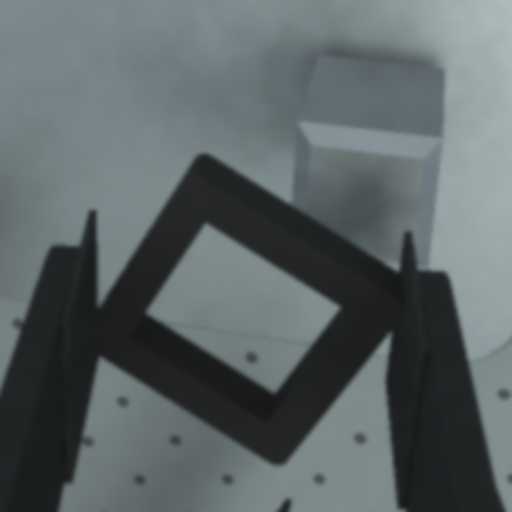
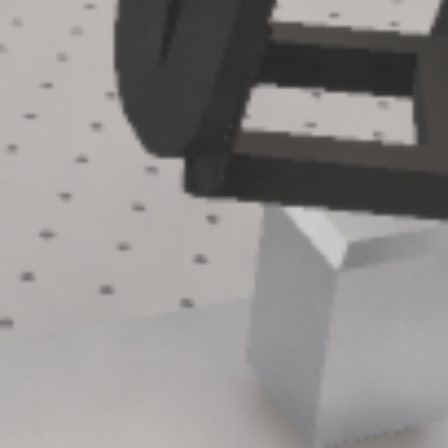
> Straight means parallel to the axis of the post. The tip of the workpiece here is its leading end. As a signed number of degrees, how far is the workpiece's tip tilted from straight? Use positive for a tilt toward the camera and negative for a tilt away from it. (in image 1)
+2°

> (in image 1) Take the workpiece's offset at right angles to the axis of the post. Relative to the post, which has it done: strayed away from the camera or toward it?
away

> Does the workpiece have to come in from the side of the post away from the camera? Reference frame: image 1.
Yes

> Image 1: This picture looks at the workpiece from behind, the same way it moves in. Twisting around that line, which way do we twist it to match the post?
Counterclockwise.

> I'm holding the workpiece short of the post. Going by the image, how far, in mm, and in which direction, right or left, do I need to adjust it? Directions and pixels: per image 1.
9 mm, right

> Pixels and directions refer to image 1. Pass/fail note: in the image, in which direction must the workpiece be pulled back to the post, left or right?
Right

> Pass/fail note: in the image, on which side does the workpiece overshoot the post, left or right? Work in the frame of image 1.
Left

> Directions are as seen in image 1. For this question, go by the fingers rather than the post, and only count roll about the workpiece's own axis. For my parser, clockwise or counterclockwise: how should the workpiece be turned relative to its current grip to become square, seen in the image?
counterclockwise

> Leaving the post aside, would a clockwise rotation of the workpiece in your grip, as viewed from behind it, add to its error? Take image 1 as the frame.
Yes
